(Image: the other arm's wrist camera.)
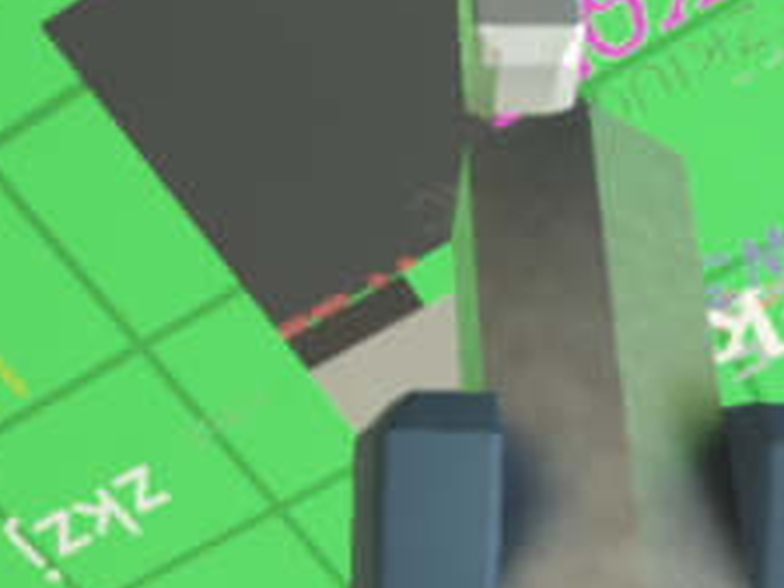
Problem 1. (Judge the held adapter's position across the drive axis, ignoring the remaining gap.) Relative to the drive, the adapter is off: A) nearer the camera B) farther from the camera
B

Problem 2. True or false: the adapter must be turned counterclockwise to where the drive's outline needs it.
True

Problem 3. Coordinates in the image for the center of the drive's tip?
[525, 88]

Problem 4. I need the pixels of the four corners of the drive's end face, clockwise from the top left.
[484, 52], [576, 52], [565, 123], [477, 123]

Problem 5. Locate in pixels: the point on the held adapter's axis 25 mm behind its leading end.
[604, 564]

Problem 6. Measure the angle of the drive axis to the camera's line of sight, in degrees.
42 deg

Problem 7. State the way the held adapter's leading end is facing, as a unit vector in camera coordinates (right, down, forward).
[-0.03, -0.87, 0.49]

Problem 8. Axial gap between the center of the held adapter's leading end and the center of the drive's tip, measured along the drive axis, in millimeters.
6.8 mm

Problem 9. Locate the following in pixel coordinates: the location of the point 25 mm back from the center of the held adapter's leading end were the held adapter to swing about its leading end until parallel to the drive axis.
[604, 564]

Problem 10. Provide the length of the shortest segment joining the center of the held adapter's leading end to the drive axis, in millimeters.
2.3 mm
